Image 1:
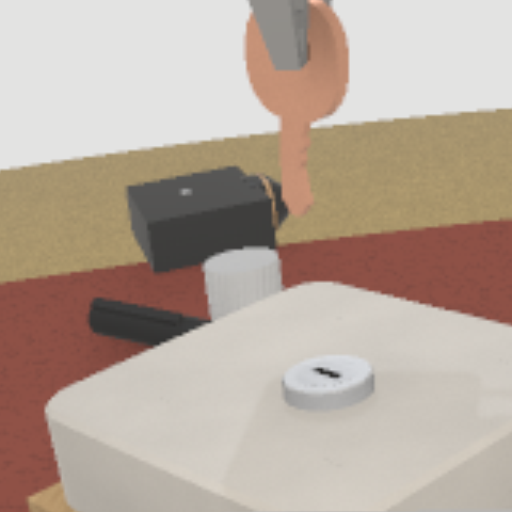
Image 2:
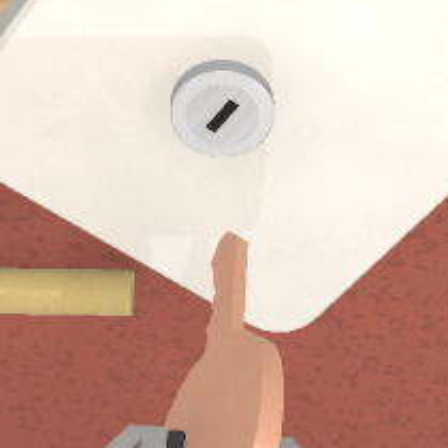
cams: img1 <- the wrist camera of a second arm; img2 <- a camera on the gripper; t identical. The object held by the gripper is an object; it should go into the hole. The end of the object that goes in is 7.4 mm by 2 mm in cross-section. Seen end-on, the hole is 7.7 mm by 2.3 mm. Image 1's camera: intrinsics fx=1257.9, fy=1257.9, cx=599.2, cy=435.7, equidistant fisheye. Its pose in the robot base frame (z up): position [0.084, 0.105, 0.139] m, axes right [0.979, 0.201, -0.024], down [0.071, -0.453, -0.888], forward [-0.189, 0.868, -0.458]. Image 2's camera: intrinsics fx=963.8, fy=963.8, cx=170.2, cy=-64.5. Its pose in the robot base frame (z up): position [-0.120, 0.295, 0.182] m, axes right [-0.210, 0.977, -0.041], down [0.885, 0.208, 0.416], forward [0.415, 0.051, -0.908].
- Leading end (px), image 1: x=299, y=214
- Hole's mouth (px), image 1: x=327, y=372
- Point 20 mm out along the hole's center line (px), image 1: x=316, y=281
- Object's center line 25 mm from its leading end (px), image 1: x=296, y=91
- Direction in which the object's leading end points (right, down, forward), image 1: [-0.07, 0.85, 0.51]
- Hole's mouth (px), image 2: x=222, y=116
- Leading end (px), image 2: x=229, y=237
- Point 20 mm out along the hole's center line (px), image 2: x=223, y=187
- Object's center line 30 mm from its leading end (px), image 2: x=216, y=424
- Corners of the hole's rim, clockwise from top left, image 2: x=229, y=98, x=239, y=105, x=214, y=133, x=204, y=126
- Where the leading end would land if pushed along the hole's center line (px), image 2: x=226, y=106
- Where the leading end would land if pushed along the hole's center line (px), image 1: x=317, y=371

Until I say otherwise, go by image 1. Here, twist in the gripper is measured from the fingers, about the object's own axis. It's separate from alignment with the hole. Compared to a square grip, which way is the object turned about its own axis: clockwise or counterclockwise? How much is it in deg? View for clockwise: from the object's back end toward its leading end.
Clockwise, 31.0 deg

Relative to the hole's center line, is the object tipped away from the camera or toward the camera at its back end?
Toward

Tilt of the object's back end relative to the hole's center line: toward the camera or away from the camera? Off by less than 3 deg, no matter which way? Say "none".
Toward

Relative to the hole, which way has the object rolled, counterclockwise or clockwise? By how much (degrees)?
Counterclockwise, 3.5 deg

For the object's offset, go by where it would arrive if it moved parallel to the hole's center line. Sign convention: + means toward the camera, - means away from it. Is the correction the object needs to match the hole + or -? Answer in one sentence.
The correction is +.

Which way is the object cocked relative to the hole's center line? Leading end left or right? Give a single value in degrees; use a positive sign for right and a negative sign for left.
-4.2

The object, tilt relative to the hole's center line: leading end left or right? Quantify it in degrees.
Left, 4.2 deg

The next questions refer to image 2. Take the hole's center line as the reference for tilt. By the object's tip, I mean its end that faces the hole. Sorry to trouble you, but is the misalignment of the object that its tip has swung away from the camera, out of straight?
No

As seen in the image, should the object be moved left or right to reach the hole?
Left
